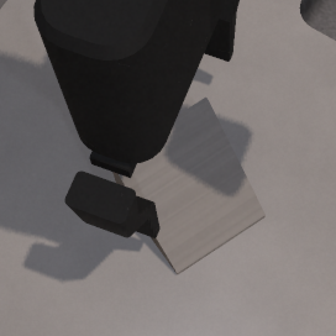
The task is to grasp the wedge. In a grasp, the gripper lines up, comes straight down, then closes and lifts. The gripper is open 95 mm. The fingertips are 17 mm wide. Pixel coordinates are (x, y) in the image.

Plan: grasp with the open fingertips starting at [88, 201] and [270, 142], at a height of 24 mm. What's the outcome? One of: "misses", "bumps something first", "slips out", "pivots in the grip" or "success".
success
